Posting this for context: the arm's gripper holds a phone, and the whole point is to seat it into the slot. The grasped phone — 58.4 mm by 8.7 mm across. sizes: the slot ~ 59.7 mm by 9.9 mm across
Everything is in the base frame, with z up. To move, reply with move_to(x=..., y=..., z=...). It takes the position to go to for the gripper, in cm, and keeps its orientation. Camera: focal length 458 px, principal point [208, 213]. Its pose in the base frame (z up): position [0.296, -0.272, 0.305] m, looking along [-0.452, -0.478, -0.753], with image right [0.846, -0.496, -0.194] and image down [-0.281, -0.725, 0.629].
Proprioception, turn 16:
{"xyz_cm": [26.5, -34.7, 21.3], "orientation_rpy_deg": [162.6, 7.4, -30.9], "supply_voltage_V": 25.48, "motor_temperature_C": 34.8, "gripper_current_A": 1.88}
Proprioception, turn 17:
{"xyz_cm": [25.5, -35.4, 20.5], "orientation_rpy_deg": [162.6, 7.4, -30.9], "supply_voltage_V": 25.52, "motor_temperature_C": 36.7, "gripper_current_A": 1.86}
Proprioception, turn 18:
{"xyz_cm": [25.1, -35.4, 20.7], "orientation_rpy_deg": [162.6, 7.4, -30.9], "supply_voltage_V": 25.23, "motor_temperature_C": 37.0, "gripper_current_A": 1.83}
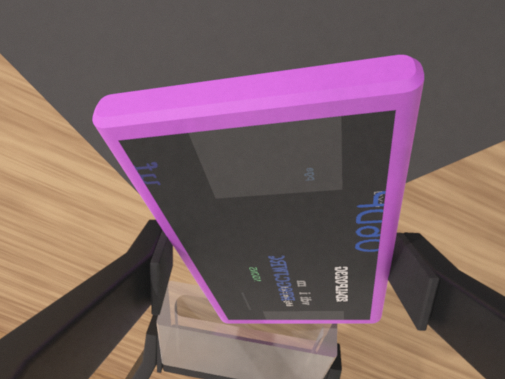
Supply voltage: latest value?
25.23 V

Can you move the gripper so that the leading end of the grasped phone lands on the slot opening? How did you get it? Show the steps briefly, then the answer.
Now at [25.1, -35.4, 20.7]
Move by [-2.2, -0.1, -0.3]
x: 25.1 - 2.2 = 22.9
y: -35.4 - 0.1 = -35.5
z: 20.7 - 0.3 = 20.4
=> move_to(x=22.9, y=-35.5, z=20.4)

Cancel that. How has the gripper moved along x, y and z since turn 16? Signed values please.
[-1.4, -0.7, -0.6]
